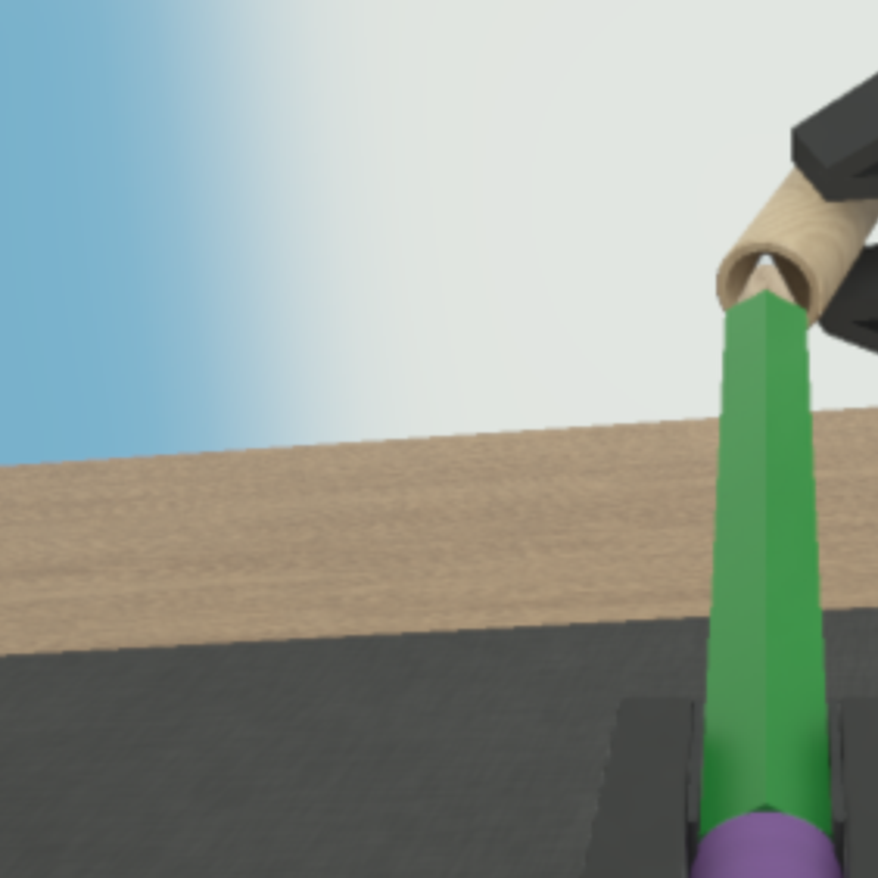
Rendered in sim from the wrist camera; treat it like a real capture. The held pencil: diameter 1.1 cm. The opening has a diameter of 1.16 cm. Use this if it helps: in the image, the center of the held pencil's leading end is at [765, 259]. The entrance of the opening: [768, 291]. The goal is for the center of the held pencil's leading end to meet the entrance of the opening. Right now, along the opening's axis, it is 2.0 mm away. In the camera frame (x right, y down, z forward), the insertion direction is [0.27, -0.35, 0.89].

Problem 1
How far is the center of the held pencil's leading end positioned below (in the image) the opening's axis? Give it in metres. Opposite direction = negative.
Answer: -0.0055
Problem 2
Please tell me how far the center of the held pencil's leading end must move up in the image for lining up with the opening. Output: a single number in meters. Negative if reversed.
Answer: -0.0055
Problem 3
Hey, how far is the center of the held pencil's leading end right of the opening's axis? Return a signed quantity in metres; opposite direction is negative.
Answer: +0.0002
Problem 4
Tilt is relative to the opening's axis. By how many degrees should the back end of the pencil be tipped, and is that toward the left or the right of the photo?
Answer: 16°, toward the left.
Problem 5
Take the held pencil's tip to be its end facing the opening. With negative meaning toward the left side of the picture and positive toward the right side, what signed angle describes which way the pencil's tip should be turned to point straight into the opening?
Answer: +16°
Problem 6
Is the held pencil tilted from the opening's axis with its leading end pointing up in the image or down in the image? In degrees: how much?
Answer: 2° down
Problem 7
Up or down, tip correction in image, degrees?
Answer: Up 2°
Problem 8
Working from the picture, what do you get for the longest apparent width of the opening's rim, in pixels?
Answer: 89
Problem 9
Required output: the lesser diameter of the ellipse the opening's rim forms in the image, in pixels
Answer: 78
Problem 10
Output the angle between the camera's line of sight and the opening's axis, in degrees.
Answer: 29
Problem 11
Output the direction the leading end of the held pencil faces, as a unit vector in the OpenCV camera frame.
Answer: [0.00, -0.34, 0.94]
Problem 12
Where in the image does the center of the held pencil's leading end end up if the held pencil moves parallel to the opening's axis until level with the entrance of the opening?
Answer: [770, 253]
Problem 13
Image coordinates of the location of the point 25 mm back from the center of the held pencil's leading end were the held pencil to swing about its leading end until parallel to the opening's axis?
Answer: [707, 340]
